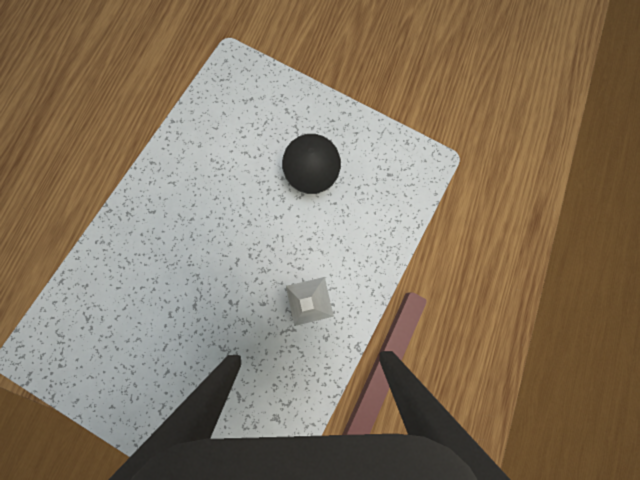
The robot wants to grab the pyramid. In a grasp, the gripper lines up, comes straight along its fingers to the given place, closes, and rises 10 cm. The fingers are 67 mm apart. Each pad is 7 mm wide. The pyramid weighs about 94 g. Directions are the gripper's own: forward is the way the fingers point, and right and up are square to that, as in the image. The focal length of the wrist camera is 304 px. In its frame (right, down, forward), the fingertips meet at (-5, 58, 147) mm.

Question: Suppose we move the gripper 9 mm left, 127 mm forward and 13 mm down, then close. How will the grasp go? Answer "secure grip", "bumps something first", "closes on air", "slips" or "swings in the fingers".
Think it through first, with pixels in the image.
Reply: Open fingertips: (266, 307) and (340, 305)
Their height above the table: 79 mm
Way in: clear.
The fingers overlap it by 27 mm from their tips.
Width at the pads: 22 mm
Once gripped, the pads press on it about 15° from head-on.
Weight: about 94 g
Center of mass: (309, 301)
The pads can hold that.
Answer: secure grip

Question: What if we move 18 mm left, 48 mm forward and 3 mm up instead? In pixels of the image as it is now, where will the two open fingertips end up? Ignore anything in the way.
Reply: (230, 321) and (335, 318)

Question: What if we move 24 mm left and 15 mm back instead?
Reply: (177, 378) and (332, 374)
